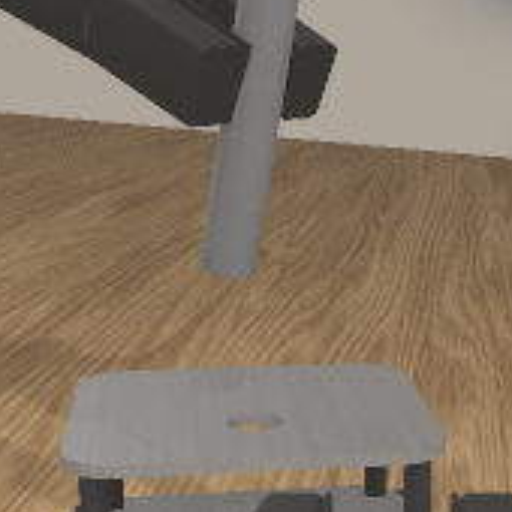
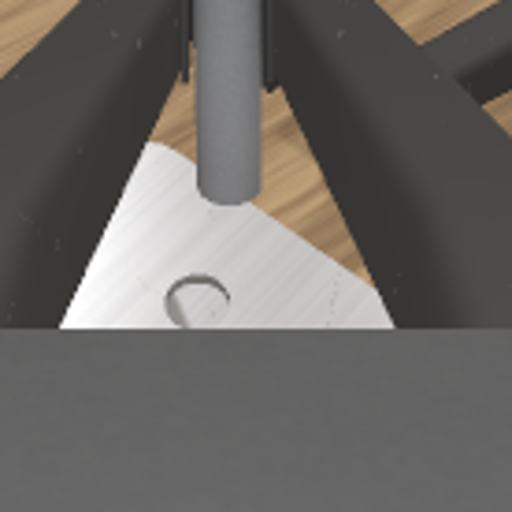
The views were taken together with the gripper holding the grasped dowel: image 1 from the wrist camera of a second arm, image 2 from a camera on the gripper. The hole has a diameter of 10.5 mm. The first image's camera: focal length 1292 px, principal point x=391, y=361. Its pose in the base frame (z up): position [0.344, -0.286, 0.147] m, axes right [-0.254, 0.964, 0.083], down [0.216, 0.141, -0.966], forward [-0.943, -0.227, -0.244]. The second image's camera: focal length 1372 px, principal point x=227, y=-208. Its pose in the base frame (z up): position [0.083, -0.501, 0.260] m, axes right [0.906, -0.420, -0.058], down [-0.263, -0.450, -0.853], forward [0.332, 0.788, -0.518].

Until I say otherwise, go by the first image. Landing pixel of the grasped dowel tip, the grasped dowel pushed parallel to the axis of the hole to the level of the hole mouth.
x=231, y=427
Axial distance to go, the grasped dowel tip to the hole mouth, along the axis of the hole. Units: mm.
29.0 mm
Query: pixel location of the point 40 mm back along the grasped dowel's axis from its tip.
x=262, y=38
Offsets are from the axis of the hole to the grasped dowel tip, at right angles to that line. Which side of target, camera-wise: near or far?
Near.
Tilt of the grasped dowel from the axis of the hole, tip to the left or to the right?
Left
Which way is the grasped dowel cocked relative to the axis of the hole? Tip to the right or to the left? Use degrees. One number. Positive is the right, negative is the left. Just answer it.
-9.6
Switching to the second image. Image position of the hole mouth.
x=197, y=302
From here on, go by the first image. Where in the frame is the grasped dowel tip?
x=227, y=268
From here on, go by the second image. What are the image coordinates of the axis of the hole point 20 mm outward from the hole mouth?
x=195, y=220
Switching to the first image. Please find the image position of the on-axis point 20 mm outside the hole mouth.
x=252, y=314
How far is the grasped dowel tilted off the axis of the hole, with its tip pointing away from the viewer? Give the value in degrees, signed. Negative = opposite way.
9.2
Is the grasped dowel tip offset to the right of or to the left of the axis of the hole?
Left
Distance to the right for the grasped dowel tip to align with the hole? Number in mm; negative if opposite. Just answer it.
4.3
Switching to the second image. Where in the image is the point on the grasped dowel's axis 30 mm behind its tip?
x=227, y=6
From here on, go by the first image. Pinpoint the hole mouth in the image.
x=255, y=421
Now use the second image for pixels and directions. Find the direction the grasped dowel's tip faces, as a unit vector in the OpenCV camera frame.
[0.01, 0.93, 0.36]
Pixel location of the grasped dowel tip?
x=229, y=185
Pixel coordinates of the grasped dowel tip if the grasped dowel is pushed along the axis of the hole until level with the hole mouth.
x=229, y=306
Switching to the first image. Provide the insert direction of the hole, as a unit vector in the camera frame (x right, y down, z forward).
[-0.01, 0.97, 0.26]
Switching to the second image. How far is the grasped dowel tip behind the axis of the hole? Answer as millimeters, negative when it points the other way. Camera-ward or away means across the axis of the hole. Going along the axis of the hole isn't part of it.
-0.9
